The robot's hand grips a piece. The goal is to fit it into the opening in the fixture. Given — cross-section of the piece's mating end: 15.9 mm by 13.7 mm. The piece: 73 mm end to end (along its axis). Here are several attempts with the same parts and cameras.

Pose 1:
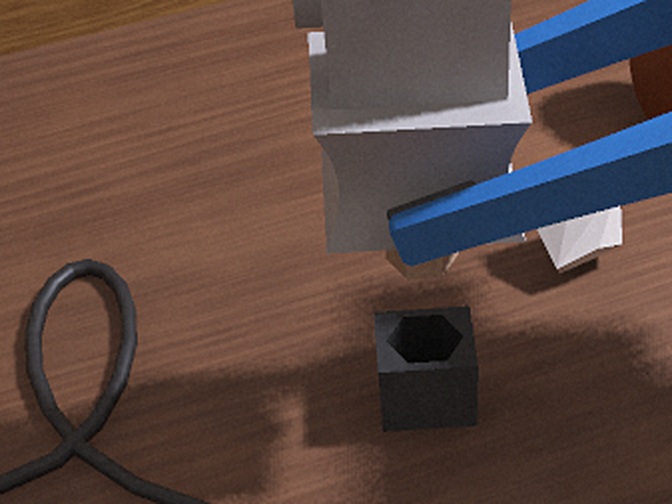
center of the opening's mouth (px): (424,338)
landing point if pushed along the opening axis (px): (424,338)

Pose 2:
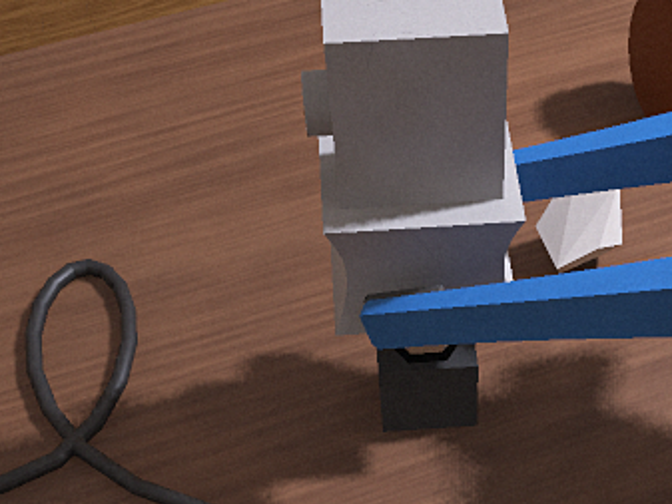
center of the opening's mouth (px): (424,338)
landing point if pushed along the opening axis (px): (424,338)

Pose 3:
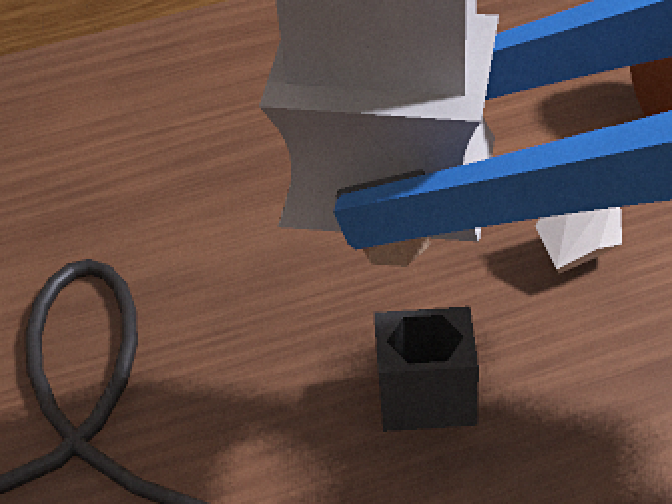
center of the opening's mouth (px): (424,338)
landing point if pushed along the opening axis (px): (398,340)

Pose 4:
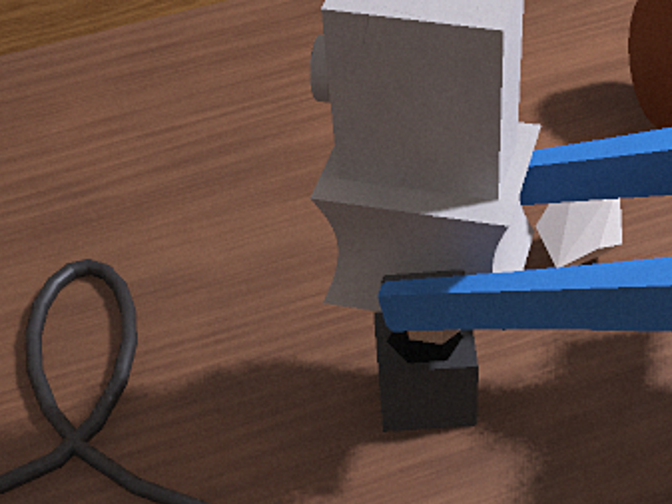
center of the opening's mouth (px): (424,338)
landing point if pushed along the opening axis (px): (433,338)

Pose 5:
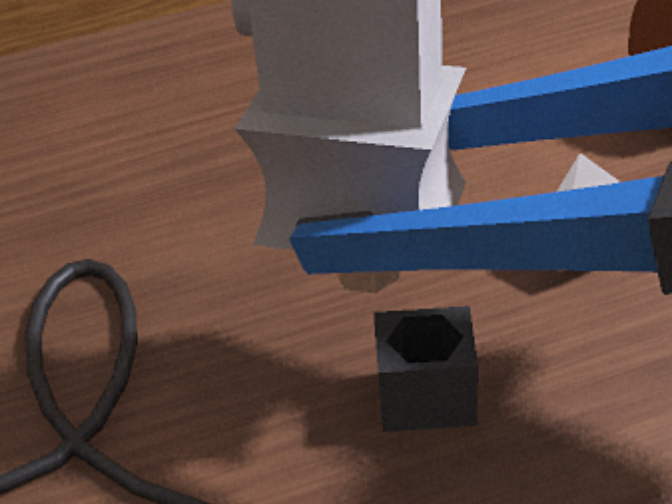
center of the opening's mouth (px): (424,338)
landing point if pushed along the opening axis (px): (370,310)

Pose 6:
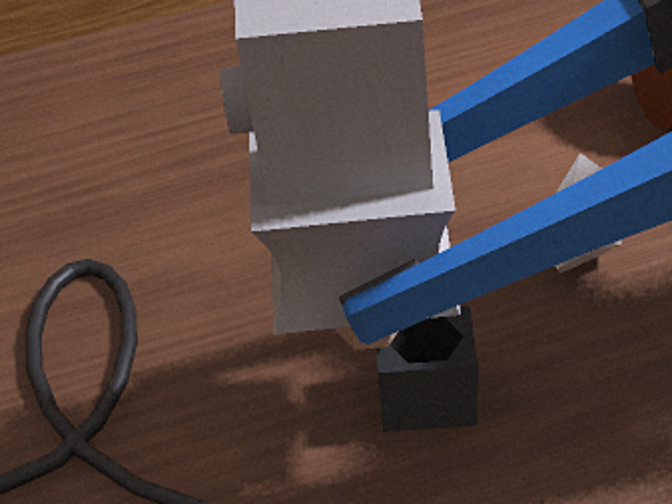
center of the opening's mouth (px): (424,338)
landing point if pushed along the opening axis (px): (370,342)

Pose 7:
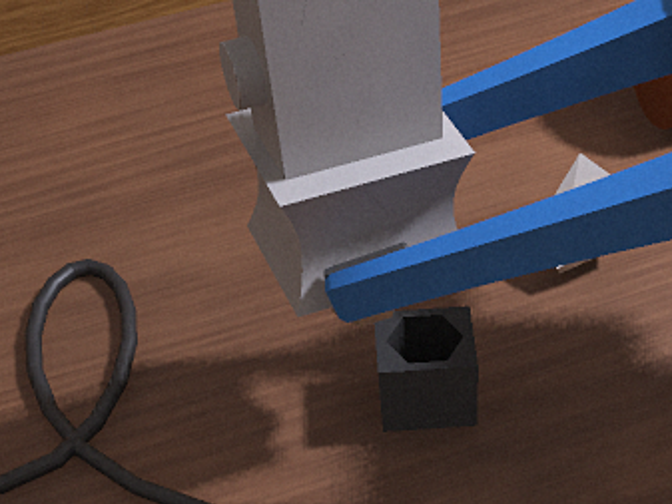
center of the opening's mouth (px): (424,338)
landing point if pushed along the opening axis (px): (368,341)

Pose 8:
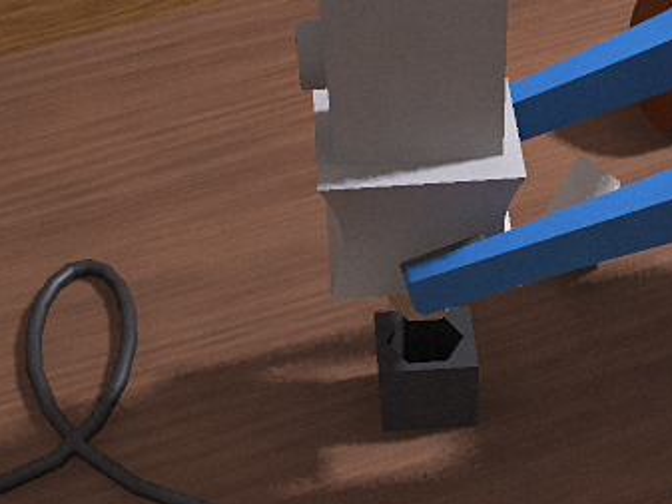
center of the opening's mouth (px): (424,338)
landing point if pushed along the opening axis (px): (424,336)
